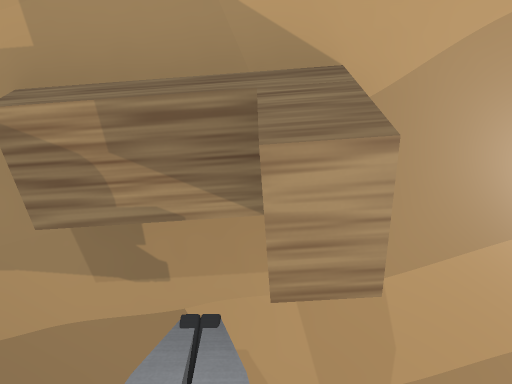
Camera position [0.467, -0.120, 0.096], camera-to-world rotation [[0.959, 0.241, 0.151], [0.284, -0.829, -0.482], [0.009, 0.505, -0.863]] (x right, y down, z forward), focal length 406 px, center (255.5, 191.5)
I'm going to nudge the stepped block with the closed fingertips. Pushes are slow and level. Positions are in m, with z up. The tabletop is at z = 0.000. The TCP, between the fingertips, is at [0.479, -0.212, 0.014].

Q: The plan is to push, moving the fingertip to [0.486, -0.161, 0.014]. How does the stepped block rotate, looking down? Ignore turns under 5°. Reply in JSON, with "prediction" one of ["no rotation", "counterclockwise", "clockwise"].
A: {"prediction": "counterclockwise"}

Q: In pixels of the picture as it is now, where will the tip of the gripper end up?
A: [281, 178]

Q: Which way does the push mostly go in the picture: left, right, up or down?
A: up

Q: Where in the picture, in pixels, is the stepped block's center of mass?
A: [225, 161]

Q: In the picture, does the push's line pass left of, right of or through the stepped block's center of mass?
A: Right of it
